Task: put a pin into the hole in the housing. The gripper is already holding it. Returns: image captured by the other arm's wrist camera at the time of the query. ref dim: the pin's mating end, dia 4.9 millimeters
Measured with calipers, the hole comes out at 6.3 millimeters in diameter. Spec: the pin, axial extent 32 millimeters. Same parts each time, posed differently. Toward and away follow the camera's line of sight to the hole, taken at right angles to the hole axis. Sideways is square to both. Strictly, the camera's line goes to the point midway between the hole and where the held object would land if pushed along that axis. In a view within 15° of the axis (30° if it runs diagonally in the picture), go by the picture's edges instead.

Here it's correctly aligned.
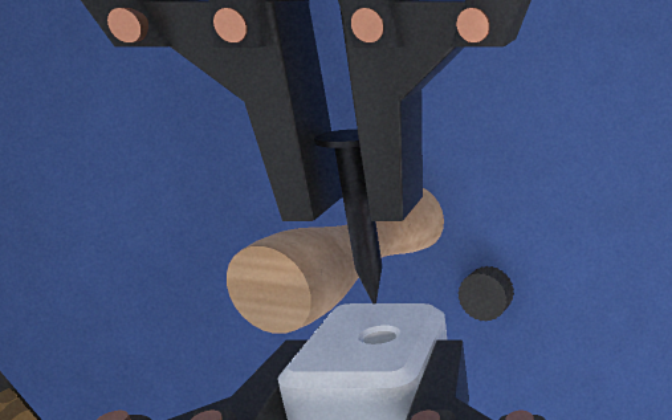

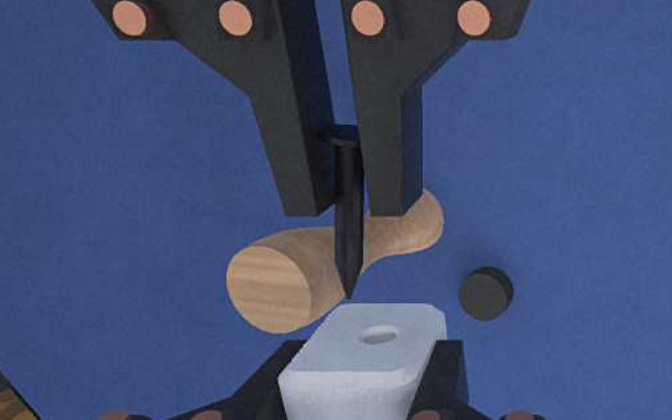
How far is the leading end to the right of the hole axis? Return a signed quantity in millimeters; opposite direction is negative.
-4
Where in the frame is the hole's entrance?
(379, 334)

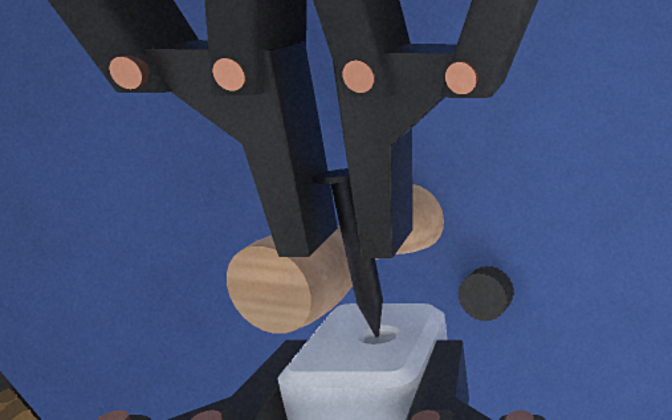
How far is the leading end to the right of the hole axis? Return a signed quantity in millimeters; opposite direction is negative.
0
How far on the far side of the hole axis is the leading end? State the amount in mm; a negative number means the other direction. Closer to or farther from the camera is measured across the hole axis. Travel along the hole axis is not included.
-1
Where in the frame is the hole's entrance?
(379, 334)

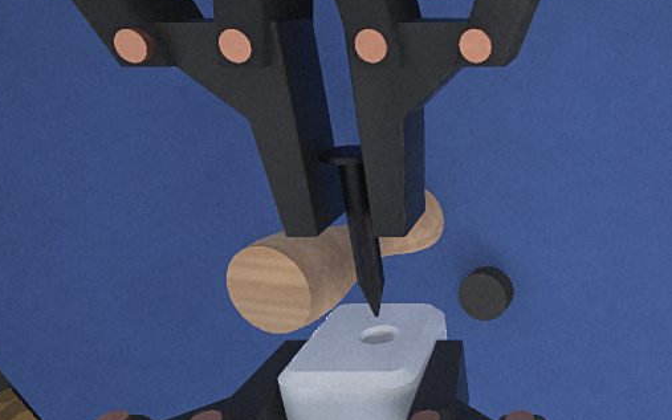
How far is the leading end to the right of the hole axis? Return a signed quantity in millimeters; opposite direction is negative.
0
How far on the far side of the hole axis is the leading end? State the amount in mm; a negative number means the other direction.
0
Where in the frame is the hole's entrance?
(379, 334)

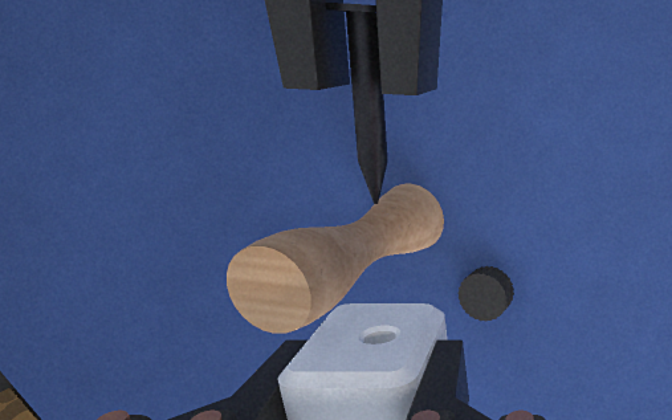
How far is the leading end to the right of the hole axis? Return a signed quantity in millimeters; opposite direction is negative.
3
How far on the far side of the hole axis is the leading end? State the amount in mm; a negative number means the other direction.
-3
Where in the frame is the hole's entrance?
(379, 334)

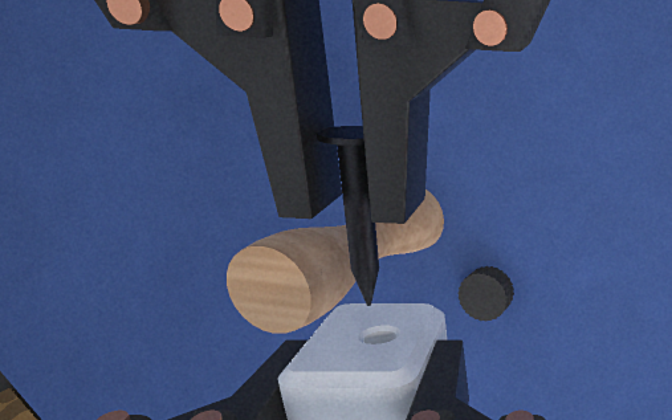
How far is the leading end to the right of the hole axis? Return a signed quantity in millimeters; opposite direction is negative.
-1
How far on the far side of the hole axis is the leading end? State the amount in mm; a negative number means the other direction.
-3
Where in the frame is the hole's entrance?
(379, 334)

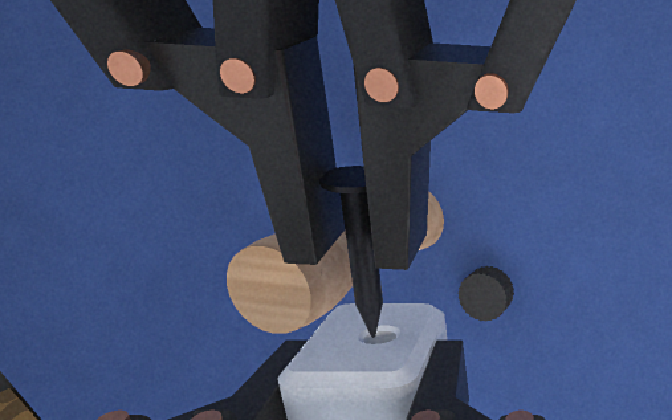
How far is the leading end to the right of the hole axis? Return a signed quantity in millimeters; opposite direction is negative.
-1
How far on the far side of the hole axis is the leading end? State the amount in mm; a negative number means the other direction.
-3
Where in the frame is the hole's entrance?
(379, 334)

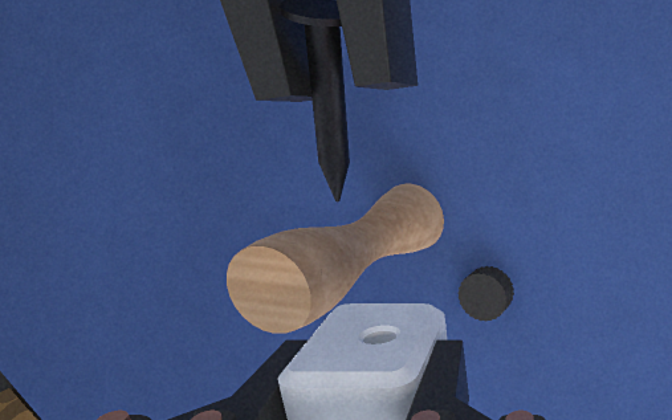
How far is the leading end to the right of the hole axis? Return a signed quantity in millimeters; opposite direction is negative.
-3
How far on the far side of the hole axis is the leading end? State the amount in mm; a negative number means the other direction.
-2
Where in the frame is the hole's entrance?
(379, 334)
